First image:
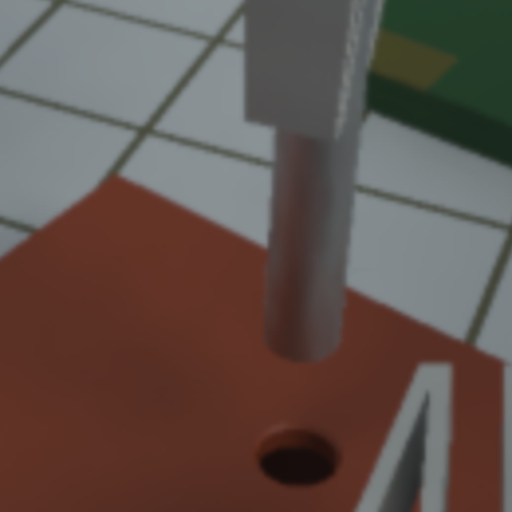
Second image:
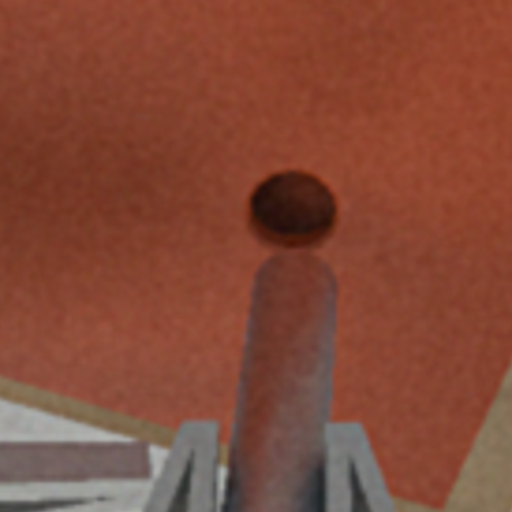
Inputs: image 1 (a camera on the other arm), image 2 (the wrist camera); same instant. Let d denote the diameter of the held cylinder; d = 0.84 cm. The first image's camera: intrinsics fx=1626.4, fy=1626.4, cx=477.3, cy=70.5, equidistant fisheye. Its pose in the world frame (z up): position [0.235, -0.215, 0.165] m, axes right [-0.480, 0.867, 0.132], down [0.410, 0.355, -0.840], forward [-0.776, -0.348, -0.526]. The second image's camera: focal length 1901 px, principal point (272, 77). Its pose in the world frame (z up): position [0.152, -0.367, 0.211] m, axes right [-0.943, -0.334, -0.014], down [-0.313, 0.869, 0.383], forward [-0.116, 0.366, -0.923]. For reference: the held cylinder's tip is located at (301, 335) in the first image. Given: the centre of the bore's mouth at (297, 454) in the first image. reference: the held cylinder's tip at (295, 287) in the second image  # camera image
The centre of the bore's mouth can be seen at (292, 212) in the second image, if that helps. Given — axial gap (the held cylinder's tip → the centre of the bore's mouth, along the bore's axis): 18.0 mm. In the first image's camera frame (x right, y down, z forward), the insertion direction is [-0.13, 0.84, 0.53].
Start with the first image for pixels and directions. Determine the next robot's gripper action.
Swing the held cylinder's back end 2° farther from the camera, pivoting on its tip. Shift the held cylinder 0.07 cm right. Then slide it straight in.
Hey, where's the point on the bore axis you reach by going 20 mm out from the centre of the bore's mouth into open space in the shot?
(309, 325)
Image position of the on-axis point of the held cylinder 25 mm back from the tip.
(316, 153)
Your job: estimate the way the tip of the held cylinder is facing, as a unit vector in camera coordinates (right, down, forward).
[-0.12, 0.82, 0.56]
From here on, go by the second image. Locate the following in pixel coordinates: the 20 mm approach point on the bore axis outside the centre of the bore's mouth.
(291, 304)
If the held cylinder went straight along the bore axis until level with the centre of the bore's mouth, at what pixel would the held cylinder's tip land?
(295, 206)
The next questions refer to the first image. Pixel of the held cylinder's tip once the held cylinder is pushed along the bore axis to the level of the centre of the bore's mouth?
(291, 450)
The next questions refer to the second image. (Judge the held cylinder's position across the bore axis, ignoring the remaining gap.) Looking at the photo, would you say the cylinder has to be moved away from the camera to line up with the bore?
Yes
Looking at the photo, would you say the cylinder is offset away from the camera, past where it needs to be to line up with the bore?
No
